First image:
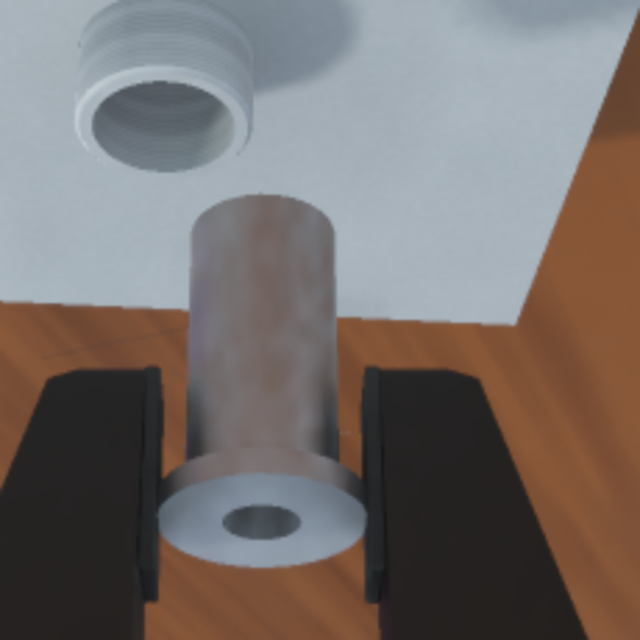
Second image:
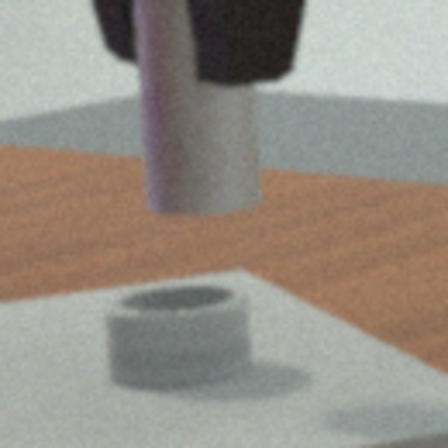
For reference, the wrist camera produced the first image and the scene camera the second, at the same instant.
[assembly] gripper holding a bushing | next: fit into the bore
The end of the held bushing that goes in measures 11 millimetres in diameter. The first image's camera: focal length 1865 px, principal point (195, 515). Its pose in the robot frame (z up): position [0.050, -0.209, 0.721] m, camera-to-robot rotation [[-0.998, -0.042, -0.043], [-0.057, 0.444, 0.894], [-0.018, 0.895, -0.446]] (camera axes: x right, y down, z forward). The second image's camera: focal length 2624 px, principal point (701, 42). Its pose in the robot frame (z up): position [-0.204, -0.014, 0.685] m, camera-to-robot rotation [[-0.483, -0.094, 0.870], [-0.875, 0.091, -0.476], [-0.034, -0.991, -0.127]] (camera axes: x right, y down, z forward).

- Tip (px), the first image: (262, 237)
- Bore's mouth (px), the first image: (163, 128)
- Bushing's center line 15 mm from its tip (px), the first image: (262, 408)
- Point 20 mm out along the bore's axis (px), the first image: (156, 344)
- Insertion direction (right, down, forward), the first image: [0.02, -0.89, 0.45]
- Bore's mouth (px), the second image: (176, 298)
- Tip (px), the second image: (204, 204)
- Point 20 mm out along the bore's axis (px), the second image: (164, 101)
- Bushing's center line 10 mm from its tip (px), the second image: (198, 103)
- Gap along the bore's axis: 10.6 mm
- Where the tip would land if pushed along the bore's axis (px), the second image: (210, 311)
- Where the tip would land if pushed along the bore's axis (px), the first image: (263, 125)

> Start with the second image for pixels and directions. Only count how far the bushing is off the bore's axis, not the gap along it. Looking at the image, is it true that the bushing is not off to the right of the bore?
No

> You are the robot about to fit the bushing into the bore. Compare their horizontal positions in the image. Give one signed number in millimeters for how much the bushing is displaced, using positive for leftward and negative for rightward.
-3.2 mm

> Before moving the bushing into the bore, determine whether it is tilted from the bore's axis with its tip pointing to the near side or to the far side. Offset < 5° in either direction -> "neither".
neither

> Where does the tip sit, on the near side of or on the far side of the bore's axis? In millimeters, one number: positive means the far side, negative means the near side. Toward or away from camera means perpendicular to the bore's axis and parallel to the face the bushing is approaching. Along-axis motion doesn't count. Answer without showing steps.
-7.2

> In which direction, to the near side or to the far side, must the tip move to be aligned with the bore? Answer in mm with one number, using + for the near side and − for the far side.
-7.2

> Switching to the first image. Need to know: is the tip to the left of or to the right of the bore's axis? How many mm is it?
7.8 mm right

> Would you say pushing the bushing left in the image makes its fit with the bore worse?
No
